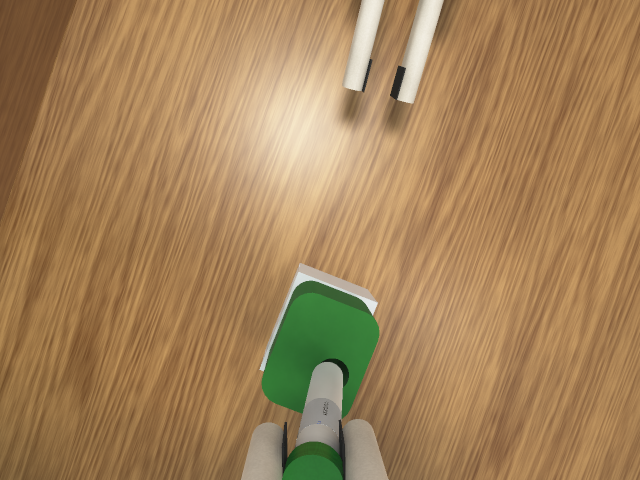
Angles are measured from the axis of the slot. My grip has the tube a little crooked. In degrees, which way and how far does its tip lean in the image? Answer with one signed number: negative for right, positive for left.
-5°
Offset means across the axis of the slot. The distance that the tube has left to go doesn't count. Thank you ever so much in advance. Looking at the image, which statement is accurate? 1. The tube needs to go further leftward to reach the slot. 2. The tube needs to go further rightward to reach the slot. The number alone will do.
2
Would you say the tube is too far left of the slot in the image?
Yes
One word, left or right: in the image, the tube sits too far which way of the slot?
left
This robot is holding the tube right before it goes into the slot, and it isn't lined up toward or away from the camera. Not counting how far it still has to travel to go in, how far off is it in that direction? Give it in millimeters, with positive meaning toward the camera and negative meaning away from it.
+4 mm
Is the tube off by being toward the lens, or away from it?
Toward the lens, 4 mm.
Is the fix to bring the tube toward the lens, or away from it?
Away from the lens, 4 mm.
